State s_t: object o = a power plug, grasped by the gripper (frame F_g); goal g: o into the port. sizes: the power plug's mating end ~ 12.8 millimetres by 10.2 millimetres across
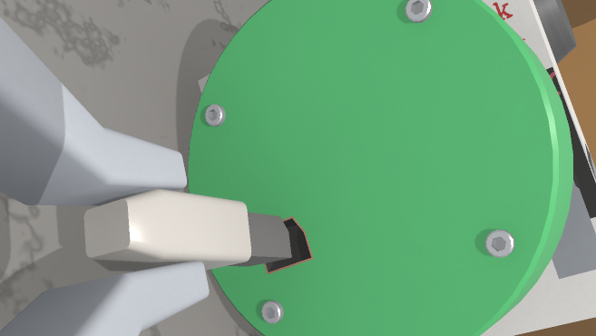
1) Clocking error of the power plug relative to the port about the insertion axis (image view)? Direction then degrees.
CW 7 deg

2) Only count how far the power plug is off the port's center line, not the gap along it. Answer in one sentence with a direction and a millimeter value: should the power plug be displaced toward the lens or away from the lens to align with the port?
It should be displaced 1.6 mm toward the lens.

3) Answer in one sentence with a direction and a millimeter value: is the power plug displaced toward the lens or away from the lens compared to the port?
It is displaced 1.6 mm away from the lens.

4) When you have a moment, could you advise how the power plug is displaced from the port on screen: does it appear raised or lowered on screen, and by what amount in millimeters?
Raised, 1.3 mm

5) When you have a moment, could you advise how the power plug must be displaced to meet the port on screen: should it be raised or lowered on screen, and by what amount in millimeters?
Lowered, 1.3 mm

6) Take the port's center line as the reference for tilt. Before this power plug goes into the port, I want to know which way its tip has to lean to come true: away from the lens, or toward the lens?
Away from the lens

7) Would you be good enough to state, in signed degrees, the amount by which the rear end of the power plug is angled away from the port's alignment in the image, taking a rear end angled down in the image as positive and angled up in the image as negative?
-7°

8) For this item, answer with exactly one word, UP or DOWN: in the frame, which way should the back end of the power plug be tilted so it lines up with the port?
DOWN

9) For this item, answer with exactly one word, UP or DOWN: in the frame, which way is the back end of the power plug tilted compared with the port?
UP
